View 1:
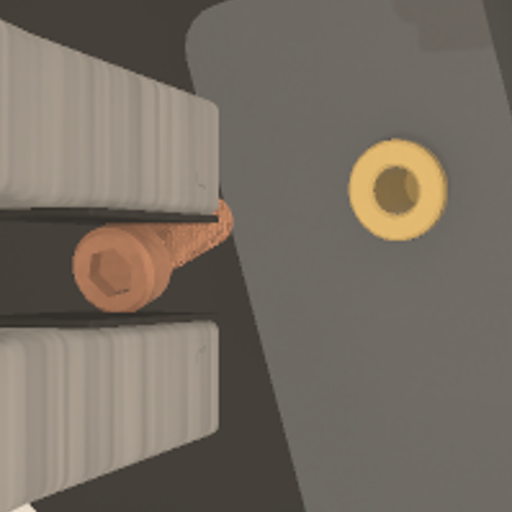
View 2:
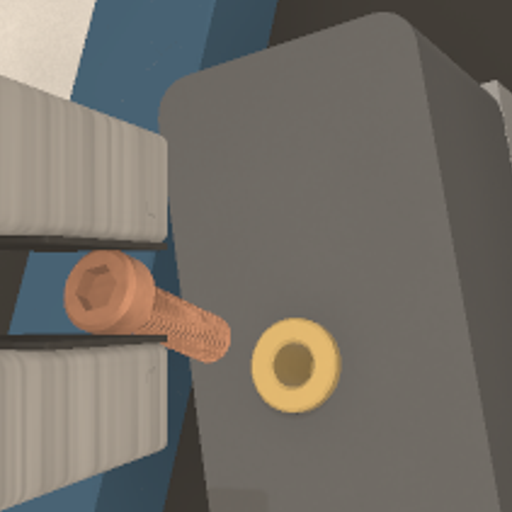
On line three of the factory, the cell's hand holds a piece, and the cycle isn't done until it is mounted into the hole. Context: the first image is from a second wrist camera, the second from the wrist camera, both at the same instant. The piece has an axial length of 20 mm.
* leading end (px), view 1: (211, 218)
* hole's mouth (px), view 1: (394, 190)
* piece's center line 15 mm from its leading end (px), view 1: (138, 257)
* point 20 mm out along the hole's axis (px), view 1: (328, 204)
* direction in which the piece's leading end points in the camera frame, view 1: [0.32, -0.26, 0.91]
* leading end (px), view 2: (211, 339)
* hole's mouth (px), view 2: (291, 364)
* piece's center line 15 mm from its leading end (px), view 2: (127, 302)
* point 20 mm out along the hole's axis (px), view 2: (214, 351)
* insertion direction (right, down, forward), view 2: [0.42, 0.12, 0.90]
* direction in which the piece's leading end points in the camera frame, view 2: [0.44, 0.26, 0.86]
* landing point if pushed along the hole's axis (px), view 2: (341, 364)
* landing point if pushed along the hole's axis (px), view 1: (340, 193)
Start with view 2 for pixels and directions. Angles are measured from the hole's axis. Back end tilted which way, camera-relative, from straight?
Away from the camera.
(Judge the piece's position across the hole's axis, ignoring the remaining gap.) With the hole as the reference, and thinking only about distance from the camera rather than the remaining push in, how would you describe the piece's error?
Closer to the camera than the target
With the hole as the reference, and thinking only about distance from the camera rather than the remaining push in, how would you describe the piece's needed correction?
Further from the camera
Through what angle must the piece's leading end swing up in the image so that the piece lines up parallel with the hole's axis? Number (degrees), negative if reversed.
+8
